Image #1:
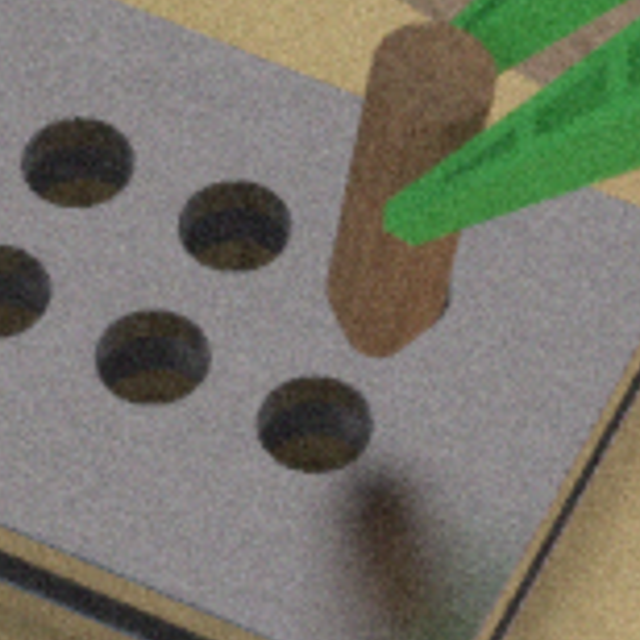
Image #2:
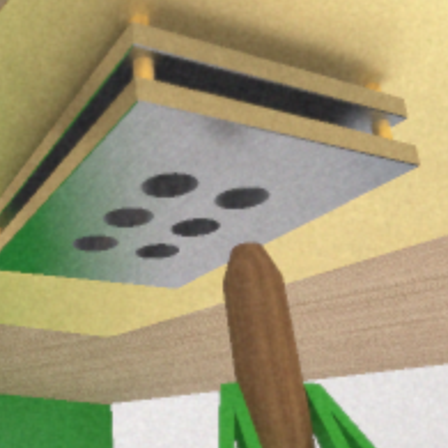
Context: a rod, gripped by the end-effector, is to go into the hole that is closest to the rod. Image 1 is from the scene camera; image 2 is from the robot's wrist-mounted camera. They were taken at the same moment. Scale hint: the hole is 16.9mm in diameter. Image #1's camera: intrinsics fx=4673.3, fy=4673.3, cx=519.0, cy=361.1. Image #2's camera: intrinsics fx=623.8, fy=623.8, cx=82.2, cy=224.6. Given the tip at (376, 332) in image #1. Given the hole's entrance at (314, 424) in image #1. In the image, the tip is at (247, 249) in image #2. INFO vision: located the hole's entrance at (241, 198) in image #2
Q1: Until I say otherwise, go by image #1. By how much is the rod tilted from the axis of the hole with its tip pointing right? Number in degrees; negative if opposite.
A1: -7
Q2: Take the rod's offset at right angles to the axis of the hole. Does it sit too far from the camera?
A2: Yes.
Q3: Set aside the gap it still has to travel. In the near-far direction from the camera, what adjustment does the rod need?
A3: Move it nearer the camera.
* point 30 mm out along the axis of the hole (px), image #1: (314, 304)
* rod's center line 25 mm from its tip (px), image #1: (399, 228)
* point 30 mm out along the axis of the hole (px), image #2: (254, 292)
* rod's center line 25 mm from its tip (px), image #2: (261, 333)
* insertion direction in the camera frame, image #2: [-0.03, -0.93, 0.37]
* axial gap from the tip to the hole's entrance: 19.6 mm
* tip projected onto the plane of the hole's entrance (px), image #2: (238, 186)
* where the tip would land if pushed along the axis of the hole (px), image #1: (375, 409)
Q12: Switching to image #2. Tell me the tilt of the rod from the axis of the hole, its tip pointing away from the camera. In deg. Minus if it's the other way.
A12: 7
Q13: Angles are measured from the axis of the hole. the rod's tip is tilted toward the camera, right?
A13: no
